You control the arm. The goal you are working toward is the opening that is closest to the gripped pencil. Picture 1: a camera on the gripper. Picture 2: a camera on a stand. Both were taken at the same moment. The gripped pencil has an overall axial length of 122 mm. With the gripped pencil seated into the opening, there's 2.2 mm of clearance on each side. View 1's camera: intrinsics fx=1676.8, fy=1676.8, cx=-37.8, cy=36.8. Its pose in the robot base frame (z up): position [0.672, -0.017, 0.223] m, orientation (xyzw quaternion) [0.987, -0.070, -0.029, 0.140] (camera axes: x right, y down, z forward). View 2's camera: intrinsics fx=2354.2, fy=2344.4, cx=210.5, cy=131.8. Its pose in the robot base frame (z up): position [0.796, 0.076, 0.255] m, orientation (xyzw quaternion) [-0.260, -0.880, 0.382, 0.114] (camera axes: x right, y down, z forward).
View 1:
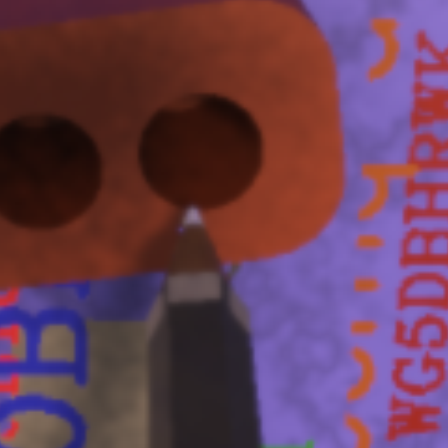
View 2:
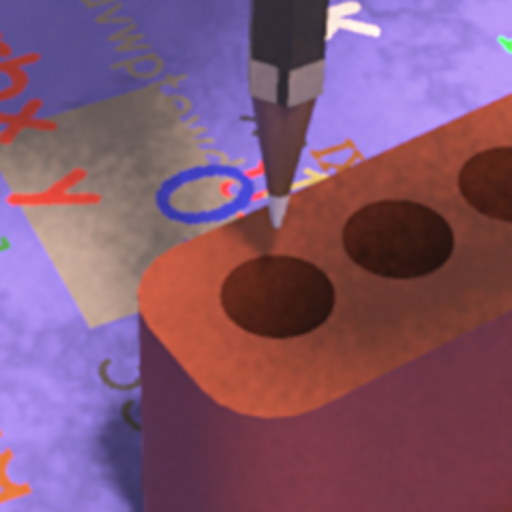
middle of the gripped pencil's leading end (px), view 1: [192, 212]
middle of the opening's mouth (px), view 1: [201, 152]
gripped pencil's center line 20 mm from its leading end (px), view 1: [197, 305]
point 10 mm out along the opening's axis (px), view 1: [210, 184]
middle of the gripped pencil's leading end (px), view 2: [276, 224]
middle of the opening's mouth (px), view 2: [277, 295]
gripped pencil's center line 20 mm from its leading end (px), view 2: [284, 91]
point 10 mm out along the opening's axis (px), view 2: [279, 238]
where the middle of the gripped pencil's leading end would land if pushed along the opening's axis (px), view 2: [275, 271]
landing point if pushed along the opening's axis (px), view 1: [186, 184]
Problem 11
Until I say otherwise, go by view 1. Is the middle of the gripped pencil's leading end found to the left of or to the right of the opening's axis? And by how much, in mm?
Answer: left, 2.6 mm
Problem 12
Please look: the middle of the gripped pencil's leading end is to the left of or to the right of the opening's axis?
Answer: left
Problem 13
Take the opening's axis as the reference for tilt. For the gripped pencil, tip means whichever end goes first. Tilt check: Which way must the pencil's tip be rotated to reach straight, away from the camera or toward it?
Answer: The tip must be rotated 4° away from the camera.
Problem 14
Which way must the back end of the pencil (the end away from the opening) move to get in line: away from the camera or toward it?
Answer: Toward it
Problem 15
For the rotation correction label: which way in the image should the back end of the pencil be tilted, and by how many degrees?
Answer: Right, 5°
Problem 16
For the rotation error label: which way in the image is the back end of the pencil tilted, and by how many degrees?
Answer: Left, 5°
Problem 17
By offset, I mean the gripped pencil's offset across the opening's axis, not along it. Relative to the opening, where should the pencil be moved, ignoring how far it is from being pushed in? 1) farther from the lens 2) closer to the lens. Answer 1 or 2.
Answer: 2
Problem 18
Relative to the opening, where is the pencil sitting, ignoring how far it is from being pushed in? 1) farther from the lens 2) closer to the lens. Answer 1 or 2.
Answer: 1
